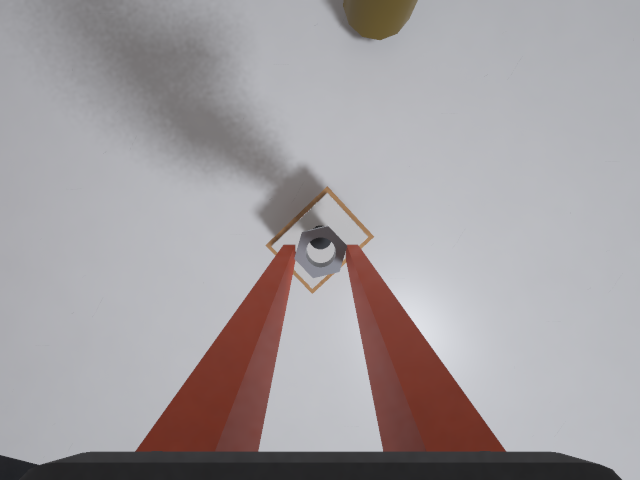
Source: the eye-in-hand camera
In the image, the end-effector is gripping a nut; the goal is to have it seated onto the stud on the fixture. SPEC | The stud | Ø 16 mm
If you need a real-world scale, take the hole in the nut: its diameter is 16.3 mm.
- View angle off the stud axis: 5 degrees
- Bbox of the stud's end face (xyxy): [309, 227, 331, 248]
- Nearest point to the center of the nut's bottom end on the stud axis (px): (320, 241)
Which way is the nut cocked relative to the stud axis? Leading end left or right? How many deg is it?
0 degrees
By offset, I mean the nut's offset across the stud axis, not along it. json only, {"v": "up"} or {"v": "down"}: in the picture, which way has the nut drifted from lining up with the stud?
{"v": "down"}
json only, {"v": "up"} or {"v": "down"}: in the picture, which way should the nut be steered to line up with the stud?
{"v": "up"}
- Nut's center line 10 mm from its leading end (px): (320, 251)
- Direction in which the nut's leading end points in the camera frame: [0.01, -0.08, 1.00]
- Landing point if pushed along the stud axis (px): (320, 245)
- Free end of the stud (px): (320, 238)
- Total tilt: 0 degrees
